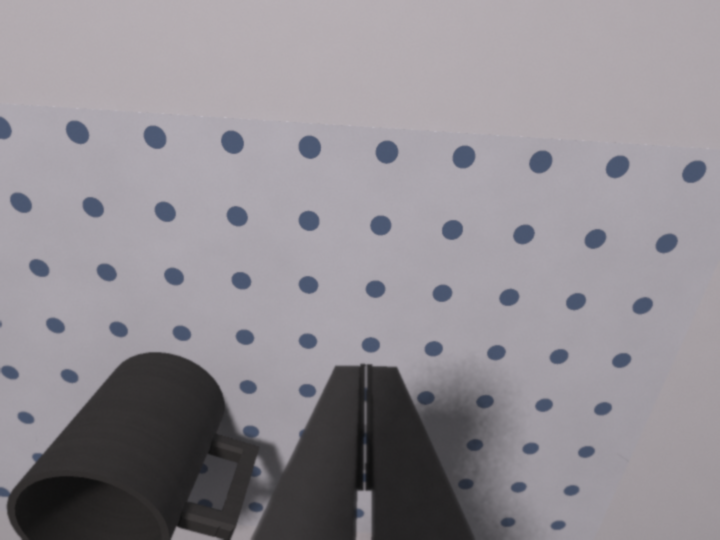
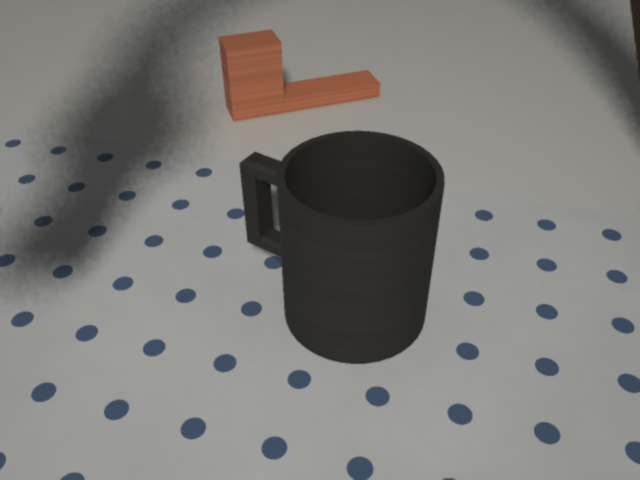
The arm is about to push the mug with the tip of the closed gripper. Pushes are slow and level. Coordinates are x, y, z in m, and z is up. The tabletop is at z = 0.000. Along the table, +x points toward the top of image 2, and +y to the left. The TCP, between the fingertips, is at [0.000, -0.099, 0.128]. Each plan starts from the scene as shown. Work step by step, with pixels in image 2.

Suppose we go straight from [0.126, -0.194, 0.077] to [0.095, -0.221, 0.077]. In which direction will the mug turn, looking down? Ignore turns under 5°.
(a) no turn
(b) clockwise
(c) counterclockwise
Center of mass: [345, 251]
Path: [248, 143] to [302, 179]
Looking along the push, its line passes 0.014 m right of the center of mass.
Pushing on the right turns it counterclockwise.
Answer: c

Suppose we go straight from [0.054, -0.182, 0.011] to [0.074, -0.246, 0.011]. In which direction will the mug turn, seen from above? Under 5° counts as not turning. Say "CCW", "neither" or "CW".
Center of mass: [345, 251]
Path: [219, 348] to [355, 315]
Looking along the push, its line passes 0.020 m right of the center of mass.
Pushing on the right turns it counterclockwise.
Answer: CCW
